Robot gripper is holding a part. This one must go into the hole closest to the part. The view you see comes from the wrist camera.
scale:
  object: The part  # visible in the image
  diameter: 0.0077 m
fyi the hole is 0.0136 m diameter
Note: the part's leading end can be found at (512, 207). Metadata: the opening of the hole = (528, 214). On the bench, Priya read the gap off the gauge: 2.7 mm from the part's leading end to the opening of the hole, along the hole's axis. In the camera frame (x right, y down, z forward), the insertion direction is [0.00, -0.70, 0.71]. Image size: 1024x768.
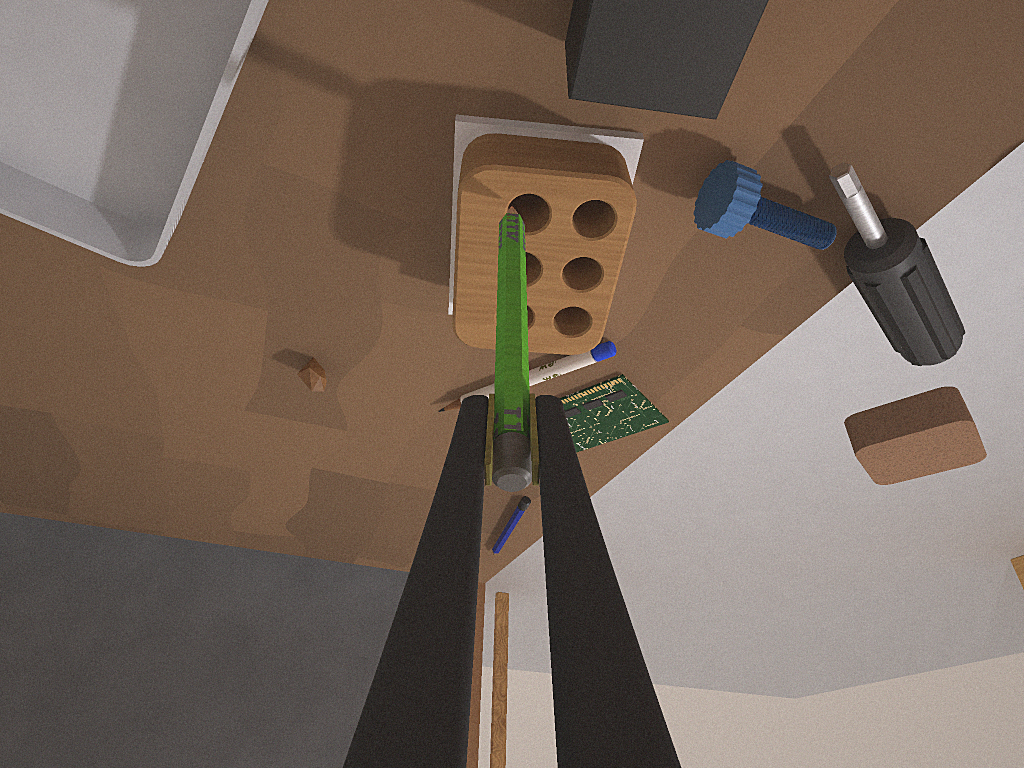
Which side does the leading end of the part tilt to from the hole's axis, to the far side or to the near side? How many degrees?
0 degrees
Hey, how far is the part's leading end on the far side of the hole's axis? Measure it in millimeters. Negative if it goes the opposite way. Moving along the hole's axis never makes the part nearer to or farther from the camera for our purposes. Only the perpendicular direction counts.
-4.1
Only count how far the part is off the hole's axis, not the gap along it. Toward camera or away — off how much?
4.1 mm toward the camera.
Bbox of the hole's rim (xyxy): [506, 194, 549, 233]
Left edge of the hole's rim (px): (506, 215)
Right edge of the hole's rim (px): (549, 214)
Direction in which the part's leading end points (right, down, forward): [0.00, -0.70, 0.71]
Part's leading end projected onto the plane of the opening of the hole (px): (512, 203)
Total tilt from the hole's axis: 0 degrees
